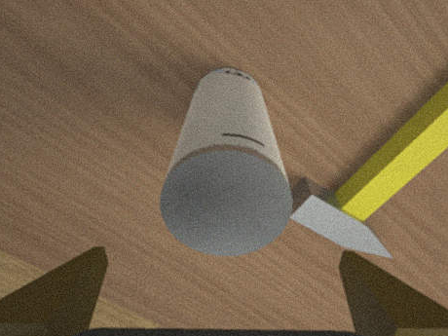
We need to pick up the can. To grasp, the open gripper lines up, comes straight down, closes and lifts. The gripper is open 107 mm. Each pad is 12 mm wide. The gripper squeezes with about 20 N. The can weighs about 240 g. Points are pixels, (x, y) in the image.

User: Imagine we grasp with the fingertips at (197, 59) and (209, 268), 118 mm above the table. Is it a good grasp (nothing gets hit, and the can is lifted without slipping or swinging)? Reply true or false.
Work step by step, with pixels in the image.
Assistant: Way in: clear.
The fingers overlap it by 16 mm from their tips.
Width at the pads: 52 mm
Once gripped, the pads press on it head-on.
Weight: about 240 g
Center of mass: (227, 138), 10 mm horizontally from the middle of where it's gripped
The pads can hold that.
Answer: true
